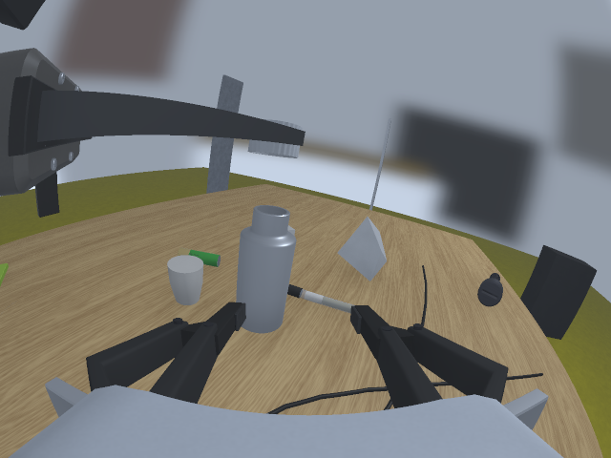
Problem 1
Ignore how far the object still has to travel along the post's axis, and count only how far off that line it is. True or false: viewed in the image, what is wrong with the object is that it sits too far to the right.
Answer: False

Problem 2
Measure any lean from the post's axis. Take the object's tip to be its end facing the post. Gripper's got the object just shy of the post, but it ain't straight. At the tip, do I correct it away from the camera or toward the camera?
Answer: Away

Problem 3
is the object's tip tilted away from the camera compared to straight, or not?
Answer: no

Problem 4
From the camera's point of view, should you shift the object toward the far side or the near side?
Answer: The far side
